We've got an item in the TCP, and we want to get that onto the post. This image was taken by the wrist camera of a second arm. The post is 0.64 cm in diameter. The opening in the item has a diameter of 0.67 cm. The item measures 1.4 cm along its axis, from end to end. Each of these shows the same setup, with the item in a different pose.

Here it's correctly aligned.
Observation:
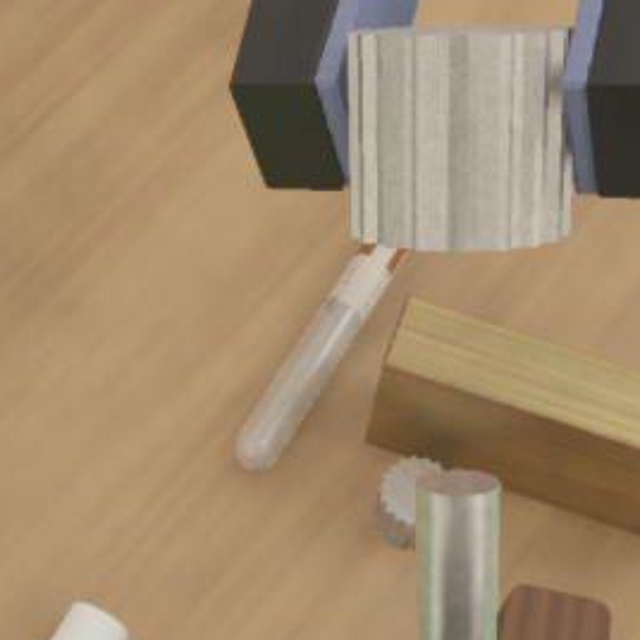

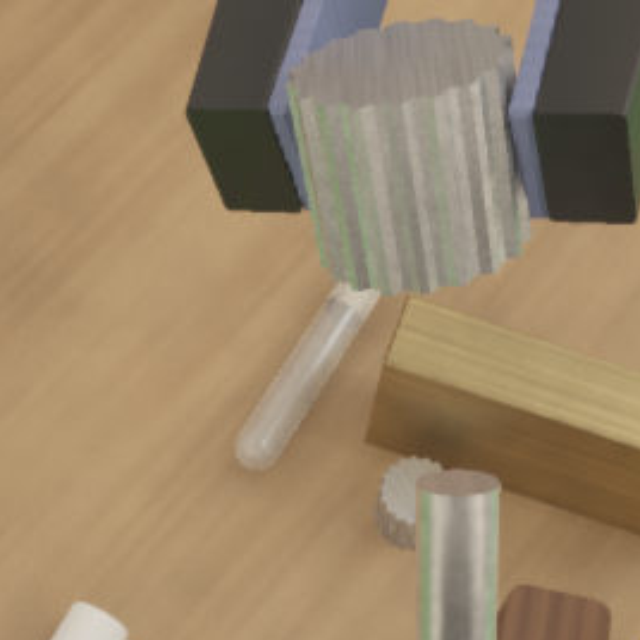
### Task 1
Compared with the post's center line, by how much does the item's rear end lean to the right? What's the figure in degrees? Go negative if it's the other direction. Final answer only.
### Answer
-8

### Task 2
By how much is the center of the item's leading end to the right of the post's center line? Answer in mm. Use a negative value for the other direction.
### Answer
-2.5

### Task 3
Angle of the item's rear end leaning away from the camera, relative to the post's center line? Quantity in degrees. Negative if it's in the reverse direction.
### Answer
-17

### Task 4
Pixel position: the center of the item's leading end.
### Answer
(425, 242)

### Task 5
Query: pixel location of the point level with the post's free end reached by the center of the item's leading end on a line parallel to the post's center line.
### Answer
(425, 470)
